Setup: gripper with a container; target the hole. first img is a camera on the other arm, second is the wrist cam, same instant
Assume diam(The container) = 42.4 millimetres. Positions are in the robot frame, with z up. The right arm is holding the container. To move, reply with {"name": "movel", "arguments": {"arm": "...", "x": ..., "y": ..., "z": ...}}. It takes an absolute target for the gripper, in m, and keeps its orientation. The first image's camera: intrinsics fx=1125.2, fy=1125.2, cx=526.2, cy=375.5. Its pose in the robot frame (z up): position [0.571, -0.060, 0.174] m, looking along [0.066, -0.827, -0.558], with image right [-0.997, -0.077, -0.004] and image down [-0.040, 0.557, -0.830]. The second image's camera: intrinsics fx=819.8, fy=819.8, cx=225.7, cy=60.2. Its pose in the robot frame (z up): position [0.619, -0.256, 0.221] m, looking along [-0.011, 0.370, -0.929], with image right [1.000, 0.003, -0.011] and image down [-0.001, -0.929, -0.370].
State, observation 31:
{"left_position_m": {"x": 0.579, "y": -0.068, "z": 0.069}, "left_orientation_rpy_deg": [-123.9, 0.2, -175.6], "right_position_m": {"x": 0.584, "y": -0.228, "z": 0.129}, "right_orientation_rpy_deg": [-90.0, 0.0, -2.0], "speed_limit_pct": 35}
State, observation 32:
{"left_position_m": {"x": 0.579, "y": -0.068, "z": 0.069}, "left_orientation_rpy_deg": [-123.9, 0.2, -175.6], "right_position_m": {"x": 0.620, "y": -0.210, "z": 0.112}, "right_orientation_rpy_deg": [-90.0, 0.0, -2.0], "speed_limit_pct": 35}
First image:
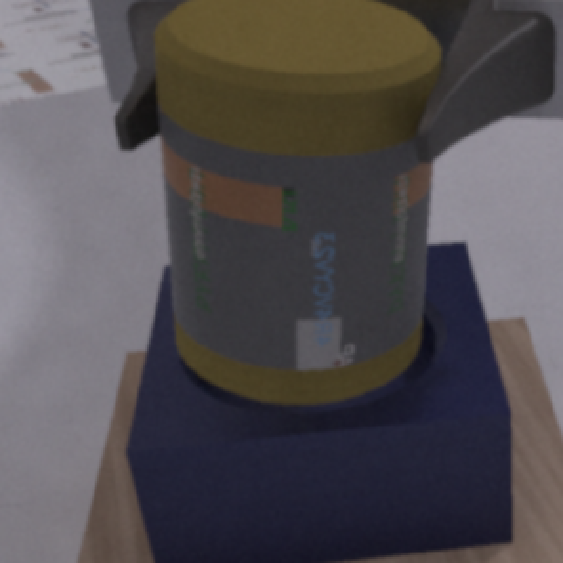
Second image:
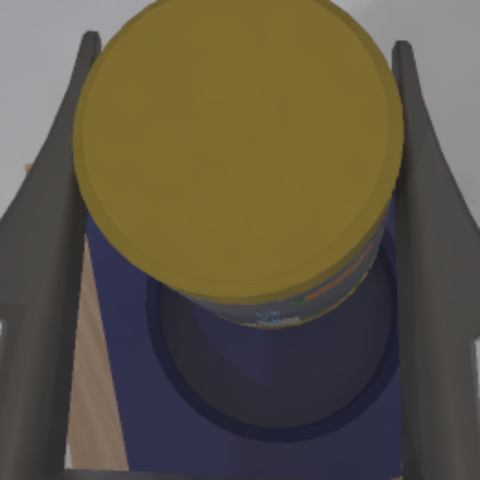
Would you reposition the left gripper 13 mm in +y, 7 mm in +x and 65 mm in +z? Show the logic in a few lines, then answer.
Now at {"x": 0.579, "y": -0.068, "z": 0.069}
Move by {"x": 0.007, "y": 0.013, "z": 0.065}
x: 0.579 + 0.007 = 0.586
y: -0.068 + 0.013 = -0.055
z: 0.069 + 0.065 = 0.134
Answer: {"name": "movel", "arguments": {"arm": "left", "x": 0.586, "y": -0.055, "z": 0.134}}
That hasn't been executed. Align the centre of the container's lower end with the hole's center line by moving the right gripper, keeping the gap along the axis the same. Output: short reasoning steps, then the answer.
Now at {"x": 0.620, "y": -0.210, "z": 0.112}
Move by {"x": 0.002, "y": -0.015, "z": 0.000}
x: 0.620 + 0.002 = 0.622
y: -0.210 - 0.015 = -0.225
z: 0.112 + 0.000 = 0.112
Answer: {"name": "movel", "arguments": {"arm": "right", "x": 0.622, "y": -0.225, "z": 0.112}}
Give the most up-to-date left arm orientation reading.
[-123.9, 0.2, -175.6]
